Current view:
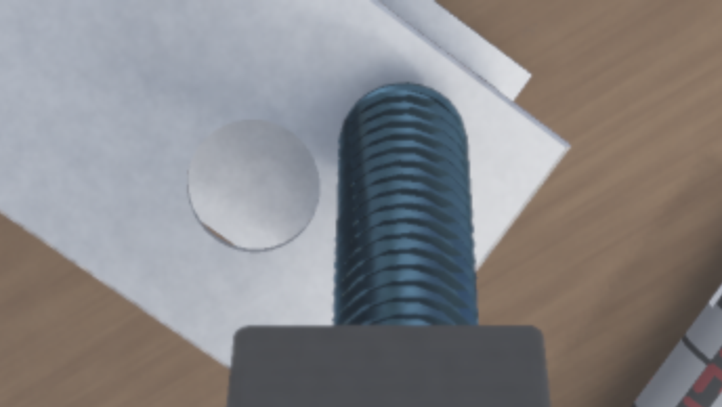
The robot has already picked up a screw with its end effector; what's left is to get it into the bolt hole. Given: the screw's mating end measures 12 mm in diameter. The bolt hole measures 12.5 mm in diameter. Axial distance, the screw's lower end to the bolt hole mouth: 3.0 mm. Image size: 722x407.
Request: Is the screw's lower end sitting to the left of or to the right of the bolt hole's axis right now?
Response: Right
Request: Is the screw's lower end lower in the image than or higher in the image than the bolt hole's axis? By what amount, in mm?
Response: 5.1 mm higher
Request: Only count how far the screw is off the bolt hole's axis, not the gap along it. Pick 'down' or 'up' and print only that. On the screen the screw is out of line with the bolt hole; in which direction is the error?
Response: up
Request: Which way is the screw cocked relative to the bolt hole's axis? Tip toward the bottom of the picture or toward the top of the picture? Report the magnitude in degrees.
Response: 20° up
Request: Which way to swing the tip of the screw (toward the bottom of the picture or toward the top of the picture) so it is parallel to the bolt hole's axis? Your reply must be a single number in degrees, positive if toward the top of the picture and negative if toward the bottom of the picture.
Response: -20
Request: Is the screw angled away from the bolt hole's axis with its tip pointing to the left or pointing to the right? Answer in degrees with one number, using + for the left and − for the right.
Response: -1
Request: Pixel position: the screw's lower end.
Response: (403, 137)
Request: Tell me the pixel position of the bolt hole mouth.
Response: (253, 186)
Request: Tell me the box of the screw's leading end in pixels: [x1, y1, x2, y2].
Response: [341, 80, 466, 192]
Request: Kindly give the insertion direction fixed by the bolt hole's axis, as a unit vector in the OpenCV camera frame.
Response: [-0.01, -0.37, 0.93]
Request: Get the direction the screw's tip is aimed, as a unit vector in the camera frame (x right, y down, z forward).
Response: [0.00, -0.66, 0.75]
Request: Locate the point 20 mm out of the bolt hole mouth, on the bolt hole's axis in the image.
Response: (240, 232)
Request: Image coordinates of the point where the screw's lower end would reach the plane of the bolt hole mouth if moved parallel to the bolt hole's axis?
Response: (403, 132)
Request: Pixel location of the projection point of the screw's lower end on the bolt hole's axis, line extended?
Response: (251, 193)
